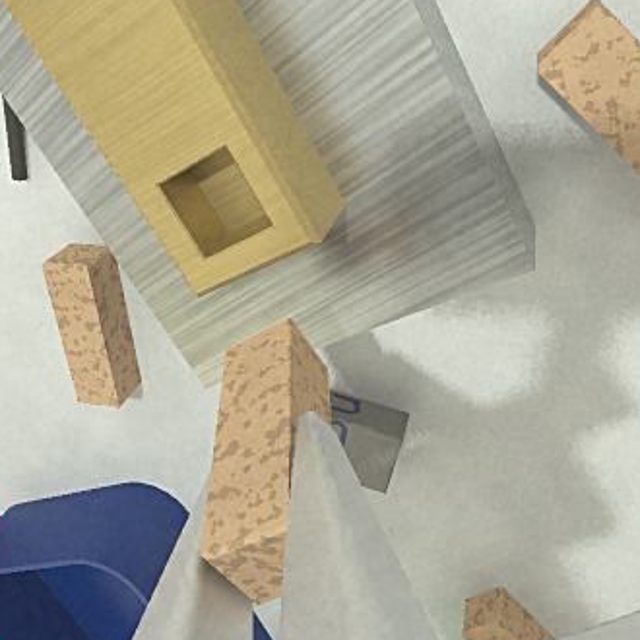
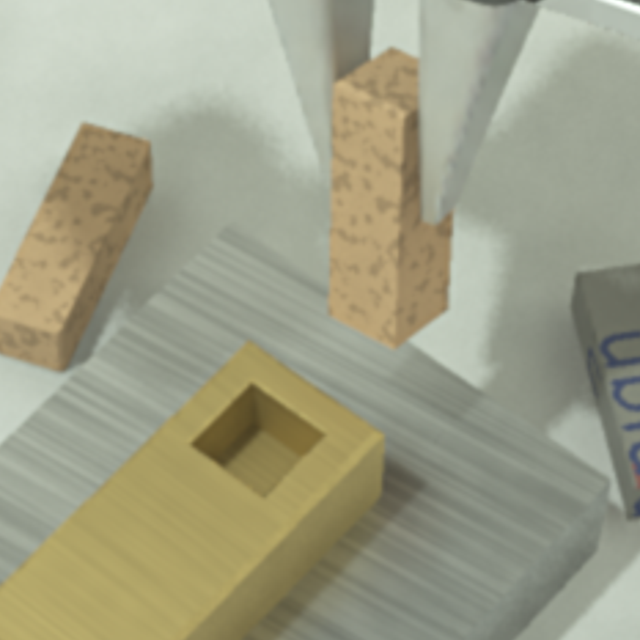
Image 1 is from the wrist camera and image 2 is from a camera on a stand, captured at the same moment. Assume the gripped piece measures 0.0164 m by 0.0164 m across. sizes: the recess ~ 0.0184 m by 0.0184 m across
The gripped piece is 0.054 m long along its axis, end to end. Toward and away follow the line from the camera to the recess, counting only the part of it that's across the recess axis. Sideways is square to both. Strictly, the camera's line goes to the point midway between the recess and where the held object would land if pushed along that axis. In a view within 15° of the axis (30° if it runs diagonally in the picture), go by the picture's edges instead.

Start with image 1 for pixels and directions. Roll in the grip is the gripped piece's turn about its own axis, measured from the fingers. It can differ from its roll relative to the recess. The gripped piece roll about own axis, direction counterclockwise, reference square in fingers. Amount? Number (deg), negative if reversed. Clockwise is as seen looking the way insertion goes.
-8

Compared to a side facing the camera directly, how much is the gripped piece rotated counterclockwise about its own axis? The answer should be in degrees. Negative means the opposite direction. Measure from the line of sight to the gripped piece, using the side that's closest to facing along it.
33

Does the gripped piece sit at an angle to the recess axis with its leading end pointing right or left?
Left

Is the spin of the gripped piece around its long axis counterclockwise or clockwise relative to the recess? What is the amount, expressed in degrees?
Clockwise, 1 deg

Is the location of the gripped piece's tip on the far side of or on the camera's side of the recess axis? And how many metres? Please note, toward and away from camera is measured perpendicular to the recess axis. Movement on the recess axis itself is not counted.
Far side, 0.0173 m

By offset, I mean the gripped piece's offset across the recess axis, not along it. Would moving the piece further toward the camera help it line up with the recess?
Yes
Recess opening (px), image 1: [214, 206]
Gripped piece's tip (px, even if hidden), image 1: [277, 356]
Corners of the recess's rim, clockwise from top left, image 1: [157, 186], [224, 147], [272, 226], [204, 259]
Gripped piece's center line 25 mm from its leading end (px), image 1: [275, 437]
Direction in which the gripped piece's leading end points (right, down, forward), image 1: [0.00, -0.61, 0.79]
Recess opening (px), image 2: [257, 437]
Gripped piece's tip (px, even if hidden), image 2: [388, 316]
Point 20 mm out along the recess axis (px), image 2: [257, 379]
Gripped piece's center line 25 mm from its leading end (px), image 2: [392, 210]
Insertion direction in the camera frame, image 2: [0.06, 0.47, 0.88]
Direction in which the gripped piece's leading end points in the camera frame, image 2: [0.05, 0.71, 0.70]
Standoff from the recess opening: 0.0050 m
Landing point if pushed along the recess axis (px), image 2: [387, 330]
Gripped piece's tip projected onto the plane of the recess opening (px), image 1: [284, 345]

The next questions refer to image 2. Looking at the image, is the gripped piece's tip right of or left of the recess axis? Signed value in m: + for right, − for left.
0.0242

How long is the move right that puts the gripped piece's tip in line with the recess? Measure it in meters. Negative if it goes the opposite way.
-0.0242

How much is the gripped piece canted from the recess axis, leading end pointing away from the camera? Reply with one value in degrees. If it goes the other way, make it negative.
-17

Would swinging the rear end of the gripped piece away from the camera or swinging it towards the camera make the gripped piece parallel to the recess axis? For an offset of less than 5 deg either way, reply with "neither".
Towards
